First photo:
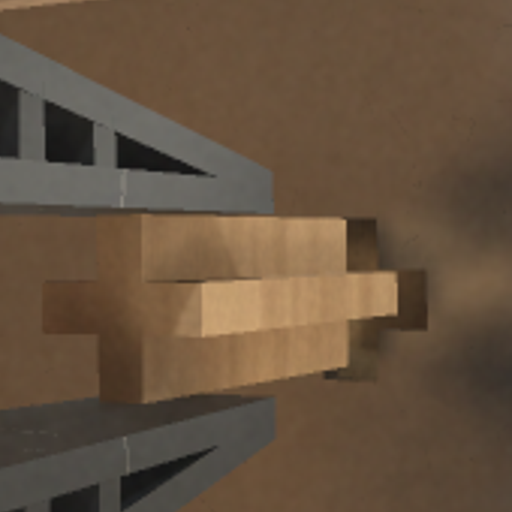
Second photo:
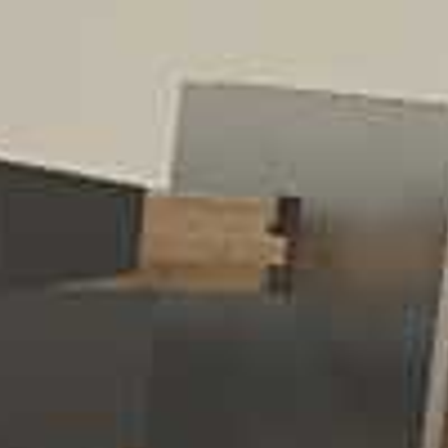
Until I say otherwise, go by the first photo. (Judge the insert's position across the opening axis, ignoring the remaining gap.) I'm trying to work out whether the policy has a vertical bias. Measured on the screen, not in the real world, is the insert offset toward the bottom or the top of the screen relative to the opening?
Top

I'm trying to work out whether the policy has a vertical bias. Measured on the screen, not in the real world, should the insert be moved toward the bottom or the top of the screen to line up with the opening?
Bottom

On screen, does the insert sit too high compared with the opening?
Yes
